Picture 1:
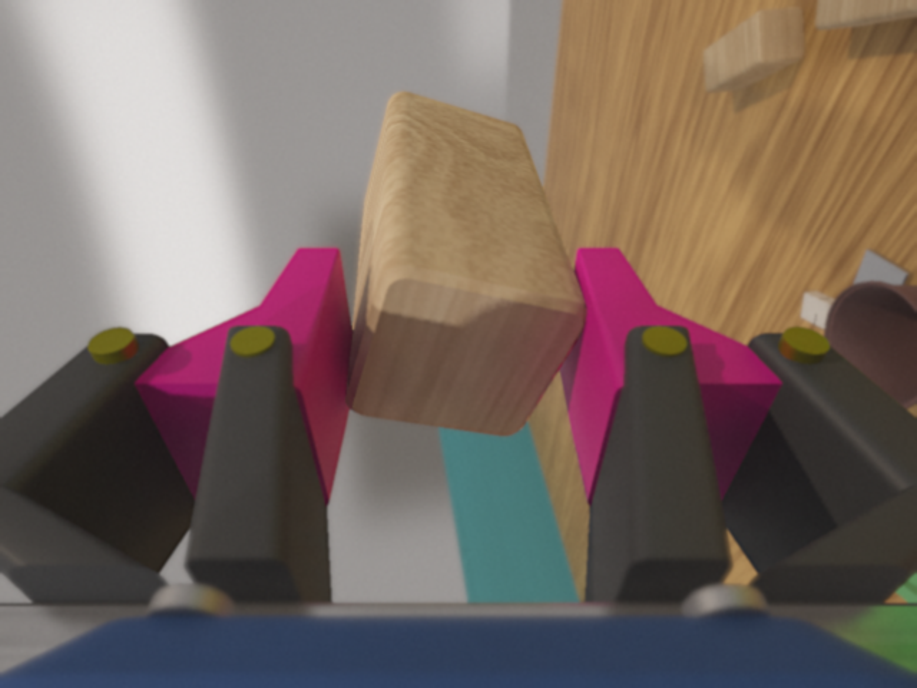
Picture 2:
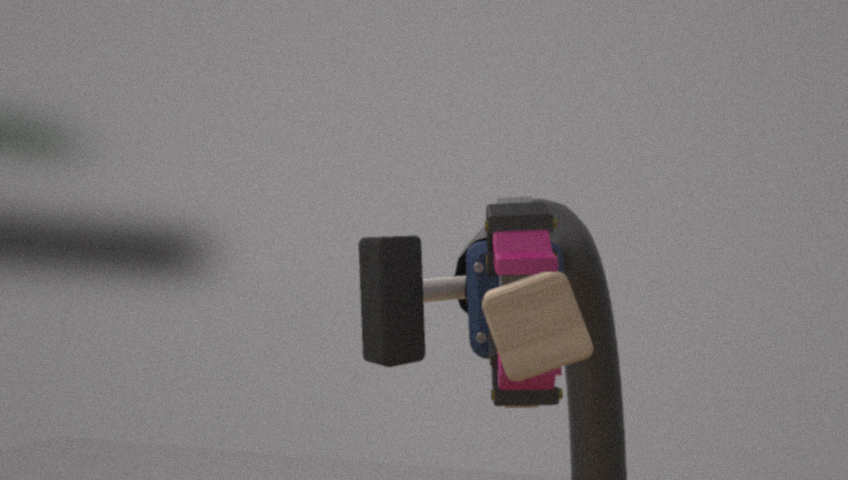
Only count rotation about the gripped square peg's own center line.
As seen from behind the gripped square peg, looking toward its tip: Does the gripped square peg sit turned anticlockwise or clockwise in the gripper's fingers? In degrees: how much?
18° clockwise

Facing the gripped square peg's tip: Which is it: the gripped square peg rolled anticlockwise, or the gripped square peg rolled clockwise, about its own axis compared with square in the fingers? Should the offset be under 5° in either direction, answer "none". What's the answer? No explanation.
Anticlockwise

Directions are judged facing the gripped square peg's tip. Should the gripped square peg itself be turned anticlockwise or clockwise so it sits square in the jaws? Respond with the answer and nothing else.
Clockwise

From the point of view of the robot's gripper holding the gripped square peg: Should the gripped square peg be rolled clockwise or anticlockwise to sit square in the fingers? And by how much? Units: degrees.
18° anticlockwise
